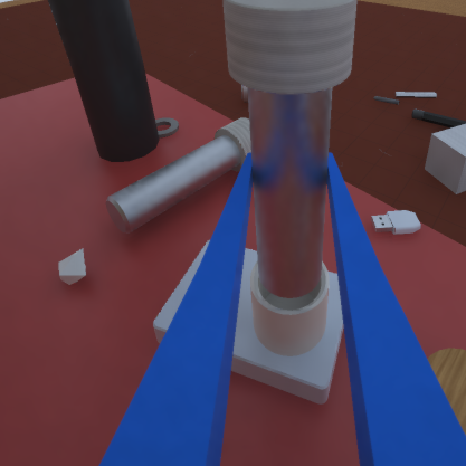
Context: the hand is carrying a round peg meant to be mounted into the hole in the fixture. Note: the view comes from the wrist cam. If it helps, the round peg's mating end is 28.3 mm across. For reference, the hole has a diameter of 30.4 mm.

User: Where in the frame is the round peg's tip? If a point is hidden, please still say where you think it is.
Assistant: [289, 272]

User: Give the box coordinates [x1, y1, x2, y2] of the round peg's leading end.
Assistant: [263, 251, 316, 296]

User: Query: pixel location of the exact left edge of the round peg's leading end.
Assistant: [263, 272]

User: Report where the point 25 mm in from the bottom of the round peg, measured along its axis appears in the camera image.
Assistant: [289, 232]

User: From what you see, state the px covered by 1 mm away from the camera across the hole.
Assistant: 1.8

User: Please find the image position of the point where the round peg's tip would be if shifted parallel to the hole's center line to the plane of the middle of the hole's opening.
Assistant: [289, 288]

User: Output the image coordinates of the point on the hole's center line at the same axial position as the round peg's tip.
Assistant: [289, 262]

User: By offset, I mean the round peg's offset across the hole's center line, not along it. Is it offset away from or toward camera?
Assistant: Toward

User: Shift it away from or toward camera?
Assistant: Away

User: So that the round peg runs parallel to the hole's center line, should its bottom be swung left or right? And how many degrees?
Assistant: 0°
